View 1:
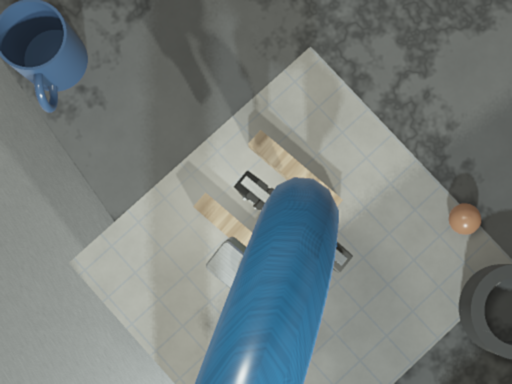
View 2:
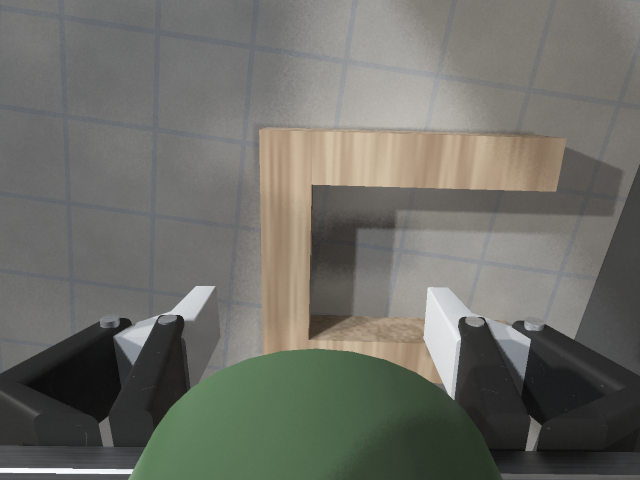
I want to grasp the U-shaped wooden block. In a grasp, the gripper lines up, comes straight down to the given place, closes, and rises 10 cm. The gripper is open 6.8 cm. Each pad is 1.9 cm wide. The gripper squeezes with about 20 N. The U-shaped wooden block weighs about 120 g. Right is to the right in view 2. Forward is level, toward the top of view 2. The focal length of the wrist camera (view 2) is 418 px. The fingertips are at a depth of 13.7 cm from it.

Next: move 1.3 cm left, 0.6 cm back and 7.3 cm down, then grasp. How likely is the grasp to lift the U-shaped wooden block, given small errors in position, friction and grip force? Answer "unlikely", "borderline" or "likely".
likely

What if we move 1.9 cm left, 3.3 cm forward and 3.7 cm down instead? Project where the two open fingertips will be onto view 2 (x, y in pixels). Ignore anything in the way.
(187, 191) and (361, 192)

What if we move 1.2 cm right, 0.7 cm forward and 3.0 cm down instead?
(267, 260) and (441, 261)
